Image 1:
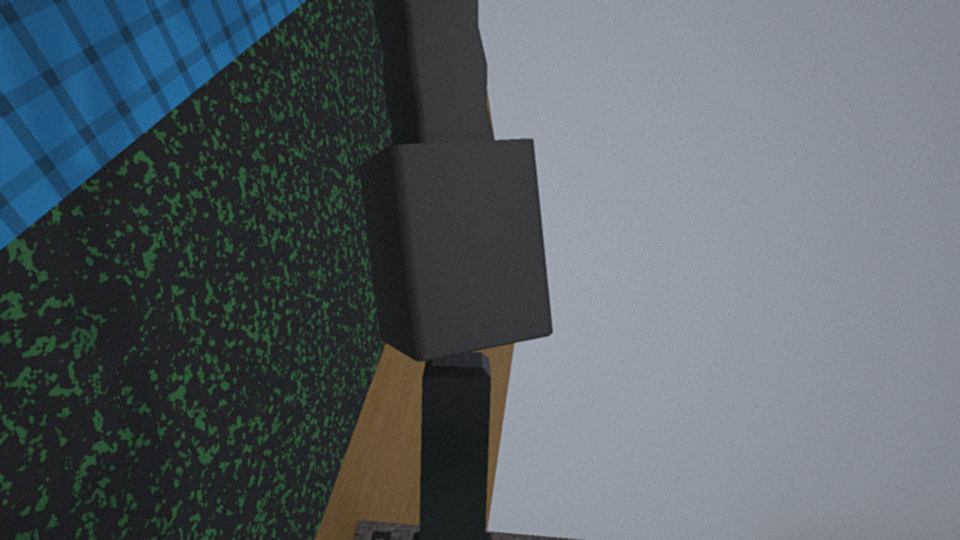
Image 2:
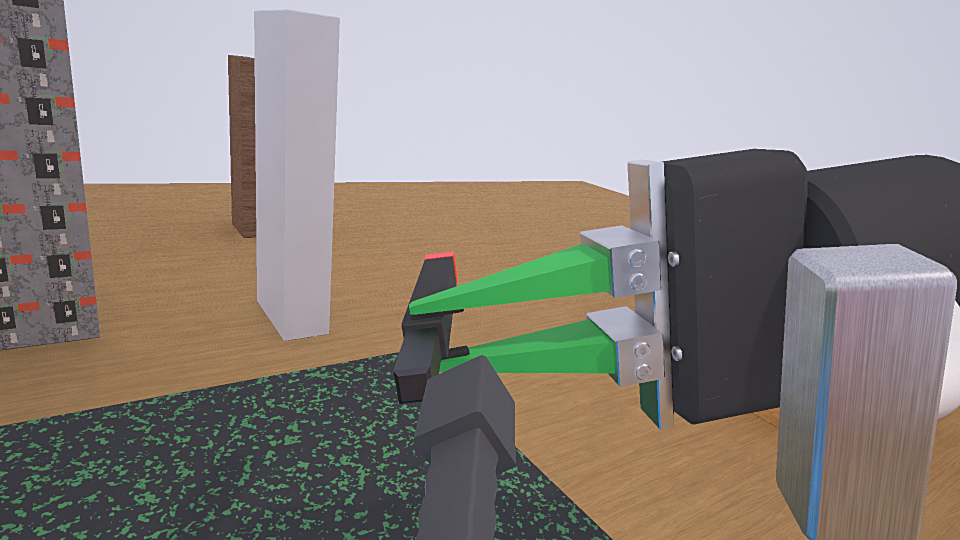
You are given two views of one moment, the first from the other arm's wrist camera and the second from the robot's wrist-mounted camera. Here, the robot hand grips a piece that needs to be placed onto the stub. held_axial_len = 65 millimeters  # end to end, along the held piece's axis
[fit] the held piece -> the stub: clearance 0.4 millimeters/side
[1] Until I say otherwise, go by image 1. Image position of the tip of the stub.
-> (457, 358)
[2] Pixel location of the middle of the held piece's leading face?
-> (462, 338)
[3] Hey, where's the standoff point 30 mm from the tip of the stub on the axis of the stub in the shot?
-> (462, 165)
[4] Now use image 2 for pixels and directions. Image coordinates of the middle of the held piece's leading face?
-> (471, 391)
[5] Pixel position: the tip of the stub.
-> (413, 387)
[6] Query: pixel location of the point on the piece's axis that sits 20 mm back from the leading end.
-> (465, 442)
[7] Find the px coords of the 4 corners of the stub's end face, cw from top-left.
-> (397, 376), (425, 373), (429, 398), (402, 401)
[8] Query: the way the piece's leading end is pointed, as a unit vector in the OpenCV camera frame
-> [0.05, -0.40, 0.92]
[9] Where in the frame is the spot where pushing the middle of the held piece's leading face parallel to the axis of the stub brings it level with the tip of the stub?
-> (471, 378)
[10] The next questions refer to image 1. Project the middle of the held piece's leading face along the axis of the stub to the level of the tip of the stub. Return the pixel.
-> (460, 396)
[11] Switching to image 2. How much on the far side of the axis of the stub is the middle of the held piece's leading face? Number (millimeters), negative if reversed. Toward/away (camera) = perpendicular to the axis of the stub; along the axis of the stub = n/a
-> -5
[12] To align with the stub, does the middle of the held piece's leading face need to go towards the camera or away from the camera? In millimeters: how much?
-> 5 mm away
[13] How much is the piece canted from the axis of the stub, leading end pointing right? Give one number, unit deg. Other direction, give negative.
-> 2
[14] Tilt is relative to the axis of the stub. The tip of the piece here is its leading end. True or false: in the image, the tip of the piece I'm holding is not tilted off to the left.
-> True
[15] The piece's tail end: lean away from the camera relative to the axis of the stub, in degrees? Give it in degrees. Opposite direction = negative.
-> 9
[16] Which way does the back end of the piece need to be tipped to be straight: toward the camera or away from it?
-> The back end needs to be tipped toward the camera.
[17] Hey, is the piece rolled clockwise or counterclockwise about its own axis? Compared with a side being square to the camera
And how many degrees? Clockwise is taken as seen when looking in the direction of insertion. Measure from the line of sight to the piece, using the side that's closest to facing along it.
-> 35° counterclockwise
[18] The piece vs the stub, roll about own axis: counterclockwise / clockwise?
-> Counterclockwise
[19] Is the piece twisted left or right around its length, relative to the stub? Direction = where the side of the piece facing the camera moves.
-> Left
